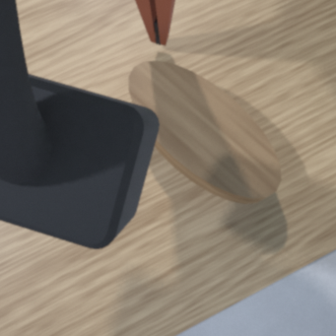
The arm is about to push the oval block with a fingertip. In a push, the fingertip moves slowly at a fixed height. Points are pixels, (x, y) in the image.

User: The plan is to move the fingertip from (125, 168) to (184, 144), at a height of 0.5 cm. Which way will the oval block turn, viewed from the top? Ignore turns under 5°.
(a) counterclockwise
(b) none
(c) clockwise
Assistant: b
